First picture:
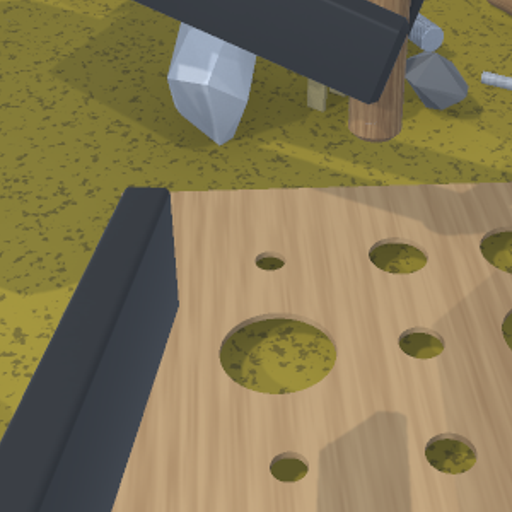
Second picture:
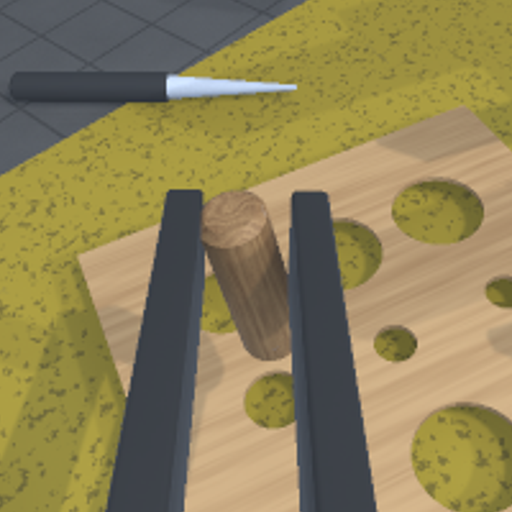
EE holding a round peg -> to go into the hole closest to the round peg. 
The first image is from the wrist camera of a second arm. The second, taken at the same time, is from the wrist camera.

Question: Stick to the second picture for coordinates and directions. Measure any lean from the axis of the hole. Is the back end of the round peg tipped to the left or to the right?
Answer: left
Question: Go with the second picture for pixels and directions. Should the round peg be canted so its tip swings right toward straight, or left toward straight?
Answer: Left
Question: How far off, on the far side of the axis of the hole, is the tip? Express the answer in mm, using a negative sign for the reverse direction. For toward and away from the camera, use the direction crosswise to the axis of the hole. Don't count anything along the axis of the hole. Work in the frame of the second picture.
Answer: -8.2
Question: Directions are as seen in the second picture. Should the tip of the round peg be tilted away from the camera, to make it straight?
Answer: No
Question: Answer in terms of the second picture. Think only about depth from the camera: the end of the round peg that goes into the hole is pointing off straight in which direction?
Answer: Away from the camera
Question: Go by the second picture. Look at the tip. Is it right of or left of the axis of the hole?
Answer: right
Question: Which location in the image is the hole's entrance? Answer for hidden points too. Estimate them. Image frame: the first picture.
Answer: (398, 255)
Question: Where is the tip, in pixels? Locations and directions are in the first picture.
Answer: (374, 134)
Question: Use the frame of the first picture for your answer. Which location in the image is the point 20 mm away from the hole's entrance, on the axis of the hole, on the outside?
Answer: (405, 187)
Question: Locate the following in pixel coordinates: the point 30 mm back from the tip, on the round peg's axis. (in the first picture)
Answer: (381, 10)
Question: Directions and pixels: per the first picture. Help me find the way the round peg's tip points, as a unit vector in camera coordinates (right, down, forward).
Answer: [-0.07, 0.92, 0.37]
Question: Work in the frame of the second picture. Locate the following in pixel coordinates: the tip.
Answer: (274, 337)
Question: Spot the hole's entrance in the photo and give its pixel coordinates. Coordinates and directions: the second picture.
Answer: (275, 398)
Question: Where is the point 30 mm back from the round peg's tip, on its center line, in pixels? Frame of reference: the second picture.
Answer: (240, 243)
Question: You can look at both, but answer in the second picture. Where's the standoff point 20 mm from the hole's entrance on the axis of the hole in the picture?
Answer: (266, 348)
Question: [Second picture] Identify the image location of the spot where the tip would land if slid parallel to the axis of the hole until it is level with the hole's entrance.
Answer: (289, 429)
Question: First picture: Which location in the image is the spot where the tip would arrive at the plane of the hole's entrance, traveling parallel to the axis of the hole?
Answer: (364, 256)
